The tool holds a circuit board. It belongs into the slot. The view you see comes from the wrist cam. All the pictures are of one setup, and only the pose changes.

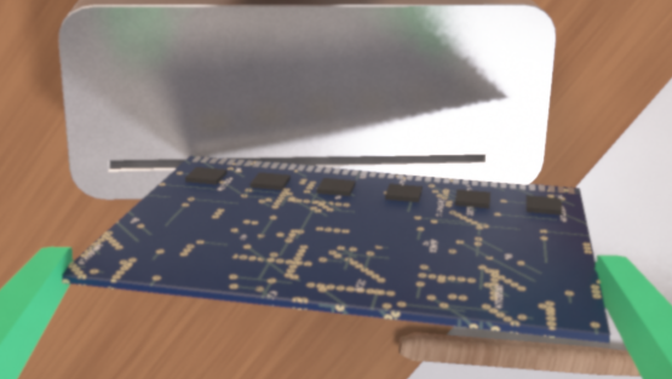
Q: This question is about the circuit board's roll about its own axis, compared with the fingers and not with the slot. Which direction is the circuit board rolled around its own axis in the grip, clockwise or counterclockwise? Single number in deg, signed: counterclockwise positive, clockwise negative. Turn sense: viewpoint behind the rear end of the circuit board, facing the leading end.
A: 0
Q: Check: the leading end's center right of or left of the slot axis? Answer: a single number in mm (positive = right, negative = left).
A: 16.5
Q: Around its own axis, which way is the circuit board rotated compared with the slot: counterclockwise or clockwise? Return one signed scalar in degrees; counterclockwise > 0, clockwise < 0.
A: 0
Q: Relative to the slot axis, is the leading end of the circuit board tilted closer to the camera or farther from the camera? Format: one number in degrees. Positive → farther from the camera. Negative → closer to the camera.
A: 9
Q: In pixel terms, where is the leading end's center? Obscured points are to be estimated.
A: [378, 174]
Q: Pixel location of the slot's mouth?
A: [301, 161]
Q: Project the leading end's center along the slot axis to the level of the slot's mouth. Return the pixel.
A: [371, 152]
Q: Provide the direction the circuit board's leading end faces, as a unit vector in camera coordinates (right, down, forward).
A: [0.17, -0.23, 0.96]

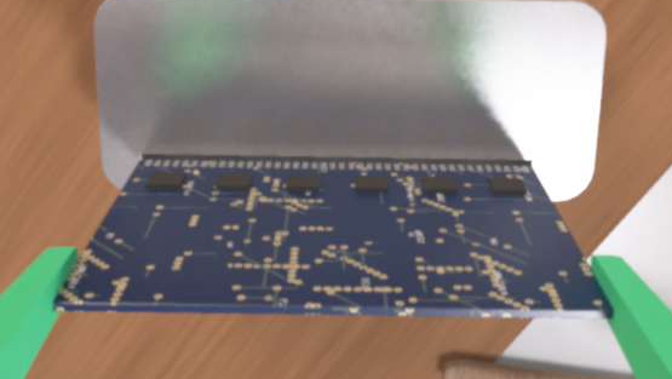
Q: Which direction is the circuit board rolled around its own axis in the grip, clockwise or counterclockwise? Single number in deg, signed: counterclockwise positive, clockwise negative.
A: 0
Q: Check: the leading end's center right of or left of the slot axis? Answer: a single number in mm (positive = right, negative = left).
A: 0.0
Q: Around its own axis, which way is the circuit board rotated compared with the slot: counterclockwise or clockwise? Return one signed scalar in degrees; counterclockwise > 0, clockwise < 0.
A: 0
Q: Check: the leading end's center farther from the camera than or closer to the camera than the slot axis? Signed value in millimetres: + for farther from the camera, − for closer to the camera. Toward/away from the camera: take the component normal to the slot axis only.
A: 0.0
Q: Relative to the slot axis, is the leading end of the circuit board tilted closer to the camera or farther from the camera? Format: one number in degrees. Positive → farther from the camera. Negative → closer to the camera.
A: 0
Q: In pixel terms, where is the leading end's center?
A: [336, 165]
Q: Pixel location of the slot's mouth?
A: [336, 162]
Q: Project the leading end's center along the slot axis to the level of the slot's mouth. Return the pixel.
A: [336, 162]
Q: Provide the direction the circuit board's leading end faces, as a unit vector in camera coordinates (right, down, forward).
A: [-0.01, -0.27, 0.96]

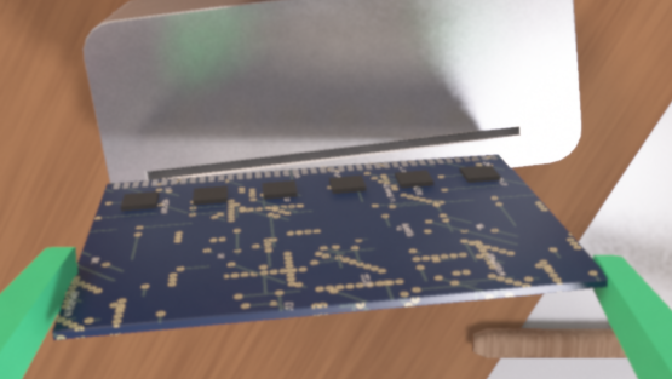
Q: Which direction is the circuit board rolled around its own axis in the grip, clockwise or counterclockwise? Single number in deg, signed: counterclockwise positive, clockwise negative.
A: 3
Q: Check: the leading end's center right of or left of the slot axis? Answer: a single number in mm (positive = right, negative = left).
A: -5.3
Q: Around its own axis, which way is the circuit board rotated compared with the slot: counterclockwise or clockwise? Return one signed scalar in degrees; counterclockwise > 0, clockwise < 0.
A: -5
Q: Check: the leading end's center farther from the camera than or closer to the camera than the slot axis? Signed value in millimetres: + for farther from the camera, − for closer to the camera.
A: 0.5
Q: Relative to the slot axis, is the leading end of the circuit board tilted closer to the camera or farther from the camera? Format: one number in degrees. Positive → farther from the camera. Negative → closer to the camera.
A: 2
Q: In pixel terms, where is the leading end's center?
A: [307, 170]
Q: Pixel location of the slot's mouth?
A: [332, 153]
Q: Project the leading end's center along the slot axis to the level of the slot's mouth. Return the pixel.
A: [309, 154]
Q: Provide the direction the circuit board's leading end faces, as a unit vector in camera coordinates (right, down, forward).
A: [-0.13, -0.24, 0.96]

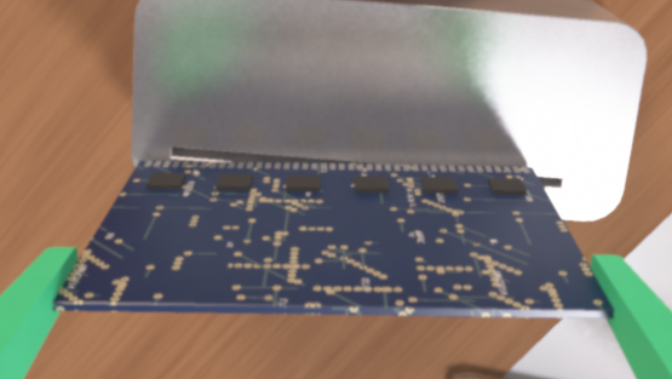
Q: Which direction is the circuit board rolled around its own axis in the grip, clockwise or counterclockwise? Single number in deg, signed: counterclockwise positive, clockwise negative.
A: 0
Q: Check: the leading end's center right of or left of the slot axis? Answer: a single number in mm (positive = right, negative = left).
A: -6.9
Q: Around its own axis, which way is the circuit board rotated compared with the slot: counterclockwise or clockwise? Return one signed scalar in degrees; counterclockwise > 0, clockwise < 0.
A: 4
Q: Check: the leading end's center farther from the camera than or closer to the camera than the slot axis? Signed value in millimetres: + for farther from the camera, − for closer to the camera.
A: -1.0
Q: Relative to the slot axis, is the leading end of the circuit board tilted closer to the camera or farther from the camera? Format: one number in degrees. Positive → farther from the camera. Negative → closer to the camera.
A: 0
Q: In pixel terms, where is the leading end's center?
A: [336, 166]
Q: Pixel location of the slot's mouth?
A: [367, 167]
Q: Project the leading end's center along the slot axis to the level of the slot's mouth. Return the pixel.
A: [336, 164]
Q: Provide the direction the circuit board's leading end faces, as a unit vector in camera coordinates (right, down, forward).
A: [-0.01, -0.26, 0.96]

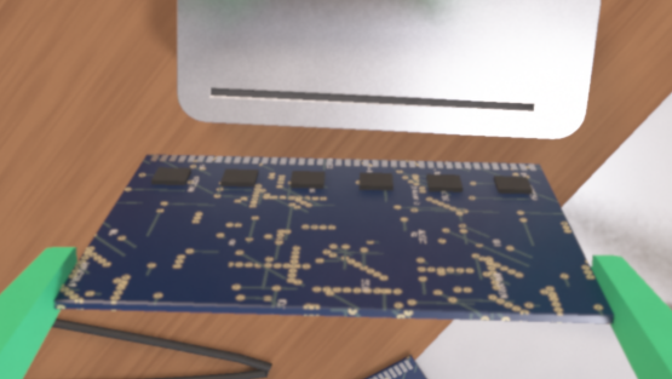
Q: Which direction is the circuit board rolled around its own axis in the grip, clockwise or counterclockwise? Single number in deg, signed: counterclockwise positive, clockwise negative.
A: 0
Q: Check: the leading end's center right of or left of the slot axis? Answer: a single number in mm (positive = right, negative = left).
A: -8.4
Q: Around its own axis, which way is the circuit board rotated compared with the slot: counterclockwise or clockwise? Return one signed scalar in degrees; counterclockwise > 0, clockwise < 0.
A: 2
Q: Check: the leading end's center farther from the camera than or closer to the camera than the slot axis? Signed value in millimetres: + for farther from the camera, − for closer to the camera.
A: -1.4
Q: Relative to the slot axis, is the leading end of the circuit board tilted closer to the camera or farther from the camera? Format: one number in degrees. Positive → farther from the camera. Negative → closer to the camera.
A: 1
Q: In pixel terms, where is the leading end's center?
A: [342, 162]
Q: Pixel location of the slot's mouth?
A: [373, 99]
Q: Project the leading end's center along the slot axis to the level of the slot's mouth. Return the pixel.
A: [341, 97]
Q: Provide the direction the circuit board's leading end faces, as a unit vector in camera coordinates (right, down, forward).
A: [0.02, -0.28, 0.96]

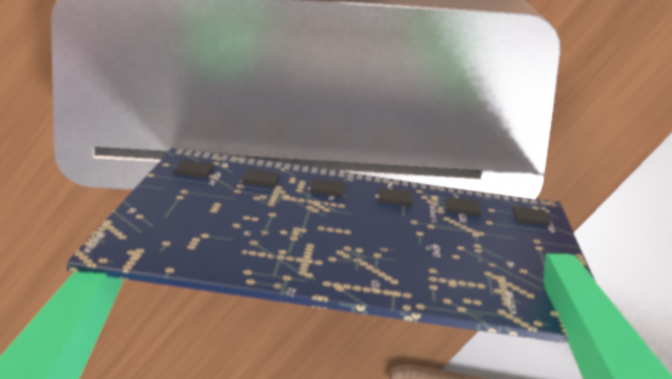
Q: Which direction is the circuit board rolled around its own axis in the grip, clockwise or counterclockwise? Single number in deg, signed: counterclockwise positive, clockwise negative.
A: -6
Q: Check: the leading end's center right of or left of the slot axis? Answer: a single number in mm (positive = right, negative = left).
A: 16.8
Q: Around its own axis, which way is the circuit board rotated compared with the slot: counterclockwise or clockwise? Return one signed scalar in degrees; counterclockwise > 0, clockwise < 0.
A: -3
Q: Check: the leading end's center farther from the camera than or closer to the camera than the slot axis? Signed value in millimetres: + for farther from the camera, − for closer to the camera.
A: 1.0
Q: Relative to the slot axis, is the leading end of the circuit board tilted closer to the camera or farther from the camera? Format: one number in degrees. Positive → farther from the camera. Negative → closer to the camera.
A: 3
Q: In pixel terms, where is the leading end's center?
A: [363, 177]
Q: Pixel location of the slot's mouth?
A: [288, 163]
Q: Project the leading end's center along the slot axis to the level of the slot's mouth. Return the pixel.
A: [363, 171]
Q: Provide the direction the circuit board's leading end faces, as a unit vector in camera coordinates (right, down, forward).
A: [0.07, -0.21, 0.97]

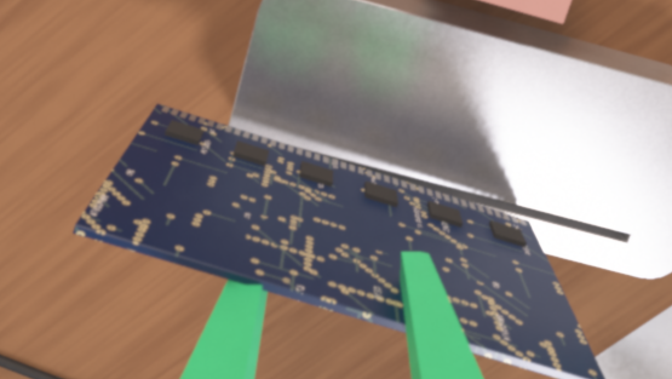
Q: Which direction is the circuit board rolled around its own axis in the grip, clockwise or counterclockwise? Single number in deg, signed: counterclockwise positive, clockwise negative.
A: -18
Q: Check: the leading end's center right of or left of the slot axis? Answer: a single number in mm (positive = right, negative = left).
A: -22.1
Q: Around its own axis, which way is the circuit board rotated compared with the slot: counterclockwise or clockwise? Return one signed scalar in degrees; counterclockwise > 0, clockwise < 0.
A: -3
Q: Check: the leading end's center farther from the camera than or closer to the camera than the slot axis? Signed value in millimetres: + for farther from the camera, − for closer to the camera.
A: -12.1
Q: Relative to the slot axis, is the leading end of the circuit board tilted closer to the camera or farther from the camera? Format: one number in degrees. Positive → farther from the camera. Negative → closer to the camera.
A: 0
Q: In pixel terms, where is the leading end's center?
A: [345, 165]
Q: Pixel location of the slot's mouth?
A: [450, 192]
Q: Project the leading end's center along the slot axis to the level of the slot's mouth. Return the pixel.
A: [345, 158]
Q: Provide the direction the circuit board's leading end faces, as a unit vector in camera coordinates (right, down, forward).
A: [-0.01, -0.27, 0.96]
